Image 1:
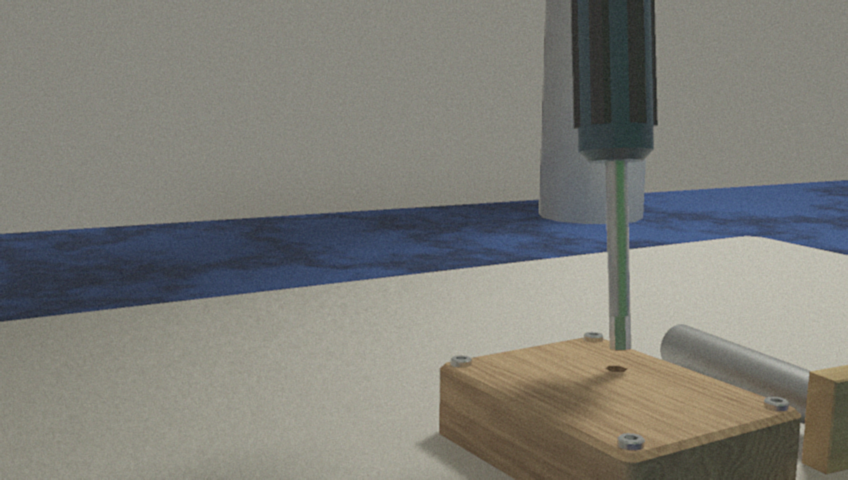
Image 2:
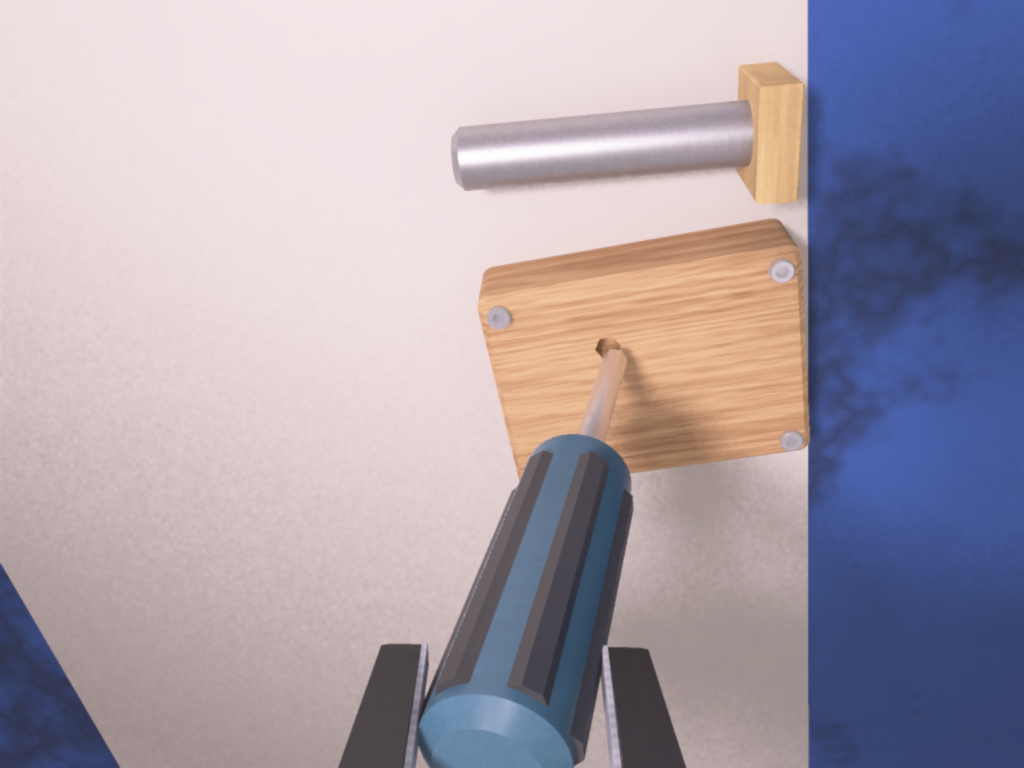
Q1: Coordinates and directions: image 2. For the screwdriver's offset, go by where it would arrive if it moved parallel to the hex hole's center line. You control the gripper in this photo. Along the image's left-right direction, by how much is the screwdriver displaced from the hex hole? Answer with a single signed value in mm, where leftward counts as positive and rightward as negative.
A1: -1.6 mm

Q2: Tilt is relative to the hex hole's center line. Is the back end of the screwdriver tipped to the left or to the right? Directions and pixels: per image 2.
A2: left

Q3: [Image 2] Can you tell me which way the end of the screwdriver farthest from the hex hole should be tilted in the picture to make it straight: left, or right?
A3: Right

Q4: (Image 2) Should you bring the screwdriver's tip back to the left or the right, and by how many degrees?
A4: The left, 10.4°

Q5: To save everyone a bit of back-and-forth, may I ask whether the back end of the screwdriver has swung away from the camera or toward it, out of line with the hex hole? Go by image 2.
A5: Toward

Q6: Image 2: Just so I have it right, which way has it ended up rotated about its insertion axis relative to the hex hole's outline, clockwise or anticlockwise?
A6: Clockwise

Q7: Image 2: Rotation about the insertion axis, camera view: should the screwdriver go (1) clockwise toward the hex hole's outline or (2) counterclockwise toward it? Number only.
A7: 2
